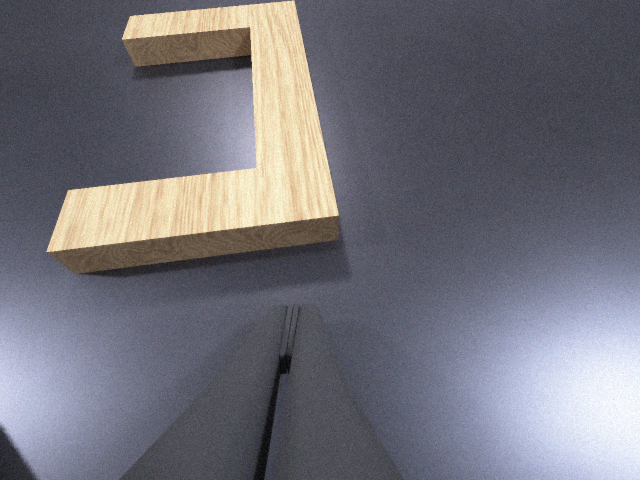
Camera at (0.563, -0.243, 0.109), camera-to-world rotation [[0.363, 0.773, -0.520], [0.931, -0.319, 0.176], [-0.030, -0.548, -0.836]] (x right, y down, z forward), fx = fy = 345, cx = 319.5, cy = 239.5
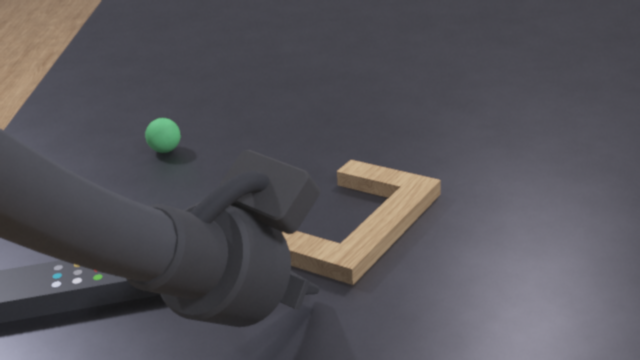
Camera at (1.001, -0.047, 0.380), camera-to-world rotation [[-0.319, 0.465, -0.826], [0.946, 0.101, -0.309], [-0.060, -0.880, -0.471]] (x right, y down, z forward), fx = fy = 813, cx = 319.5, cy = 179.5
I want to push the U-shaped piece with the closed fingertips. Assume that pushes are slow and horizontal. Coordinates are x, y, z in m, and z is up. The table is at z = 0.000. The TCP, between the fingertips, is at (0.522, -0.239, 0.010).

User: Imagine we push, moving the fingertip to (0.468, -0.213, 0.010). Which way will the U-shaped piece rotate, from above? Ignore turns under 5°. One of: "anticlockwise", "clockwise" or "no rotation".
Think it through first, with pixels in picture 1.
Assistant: The push goes from (294, 311) to (311, 168).
In picture 1, it goes mostly up.
The center of mass is at (237, 100). Projected to the push's height, it's at (236, 96).
The push's line passes right of the center of mass.
Pushing up, right of the center of mass, turns it counterclockwise.
Answer: anticlockwise

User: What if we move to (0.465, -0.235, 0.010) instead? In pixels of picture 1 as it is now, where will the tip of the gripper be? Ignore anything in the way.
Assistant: (256, 179)

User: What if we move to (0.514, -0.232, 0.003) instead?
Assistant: (306, 290)

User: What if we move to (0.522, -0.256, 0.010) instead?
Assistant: (237, 332)

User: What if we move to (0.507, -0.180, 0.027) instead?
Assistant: (449, 181)
